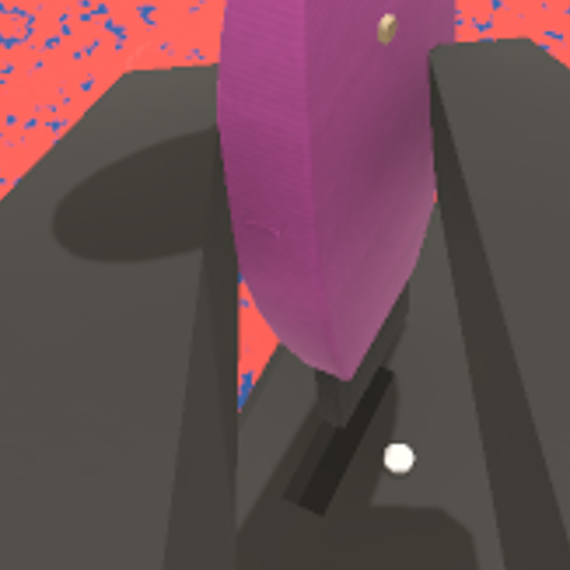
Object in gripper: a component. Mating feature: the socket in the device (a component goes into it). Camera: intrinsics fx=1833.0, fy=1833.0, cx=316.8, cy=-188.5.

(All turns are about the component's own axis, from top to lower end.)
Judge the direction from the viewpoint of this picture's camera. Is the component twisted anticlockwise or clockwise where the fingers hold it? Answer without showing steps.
clockwise
